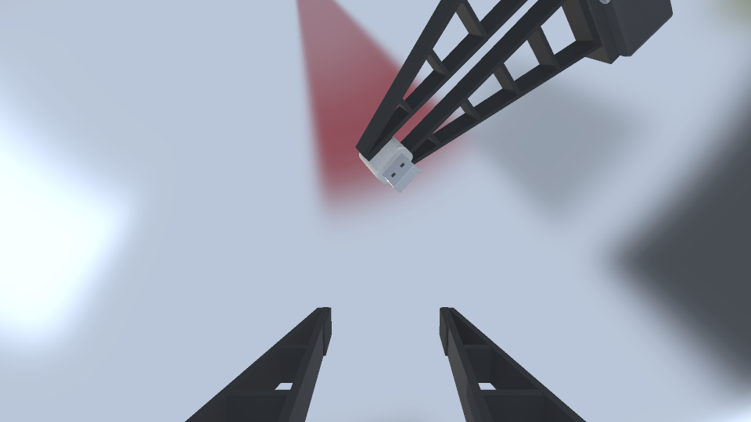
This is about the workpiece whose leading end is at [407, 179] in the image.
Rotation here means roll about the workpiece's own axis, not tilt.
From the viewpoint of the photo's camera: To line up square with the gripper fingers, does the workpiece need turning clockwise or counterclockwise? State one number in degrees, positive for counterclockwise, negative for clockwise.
-3

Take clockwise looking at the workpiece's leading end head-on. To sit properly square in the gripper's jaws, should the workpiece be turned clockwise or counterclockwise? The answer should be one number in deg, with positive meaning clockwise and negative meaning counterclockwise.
3

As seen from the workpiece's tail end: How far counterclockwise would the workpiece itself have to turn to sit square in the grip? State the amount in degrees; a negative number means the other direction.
3
